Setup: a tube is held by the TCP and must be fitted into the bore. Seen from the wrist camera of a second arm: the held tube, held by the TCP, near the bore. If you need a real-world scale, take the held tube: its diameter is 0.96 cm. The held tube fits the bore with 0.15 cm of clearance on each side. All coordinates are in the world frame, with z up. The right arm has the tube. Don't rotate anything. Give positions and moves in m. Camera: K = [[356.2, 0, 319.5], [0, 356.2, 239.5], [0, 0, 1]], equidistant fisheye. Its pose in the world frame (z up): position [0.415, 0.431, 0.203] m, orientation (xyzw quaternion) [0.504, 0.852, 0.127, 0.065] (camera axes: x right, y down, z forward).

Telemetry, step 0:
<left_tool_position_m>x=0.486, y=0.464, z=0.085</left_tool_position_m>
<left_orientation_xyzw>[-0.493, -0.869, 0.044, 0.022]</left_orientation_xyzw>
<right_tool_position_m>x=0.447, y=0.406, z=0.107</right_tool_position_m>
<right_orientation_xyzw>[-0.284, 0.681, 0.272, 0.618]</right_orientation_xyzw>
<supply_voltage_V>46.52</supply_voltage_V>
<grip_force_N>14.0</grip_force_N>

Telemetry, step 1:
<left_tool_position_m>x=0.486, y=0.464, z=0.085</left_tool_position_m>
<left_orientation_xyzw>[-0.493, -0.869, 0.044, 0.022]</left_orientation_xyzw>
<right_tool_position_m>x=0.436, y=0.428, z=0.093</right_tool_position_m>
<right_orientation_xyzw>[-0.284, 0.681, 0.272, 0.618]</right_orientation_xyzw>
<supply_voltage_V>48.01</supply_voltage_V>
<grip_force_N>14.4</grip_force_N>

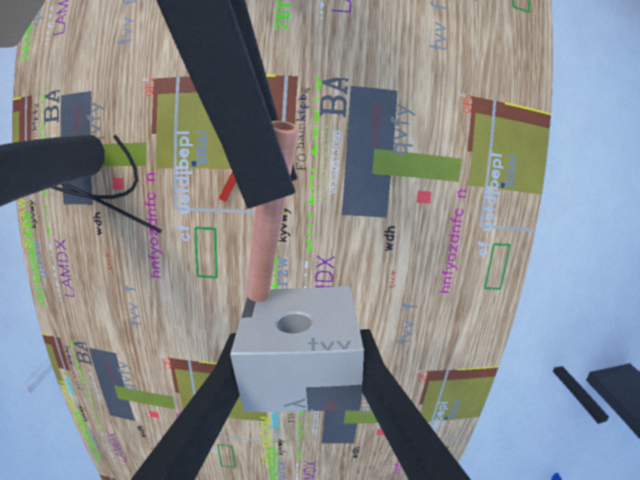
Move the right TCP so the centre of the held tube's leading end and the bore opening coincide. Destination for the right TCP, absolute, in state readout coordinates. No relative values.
x=0.432, y=0.443, z=0.109
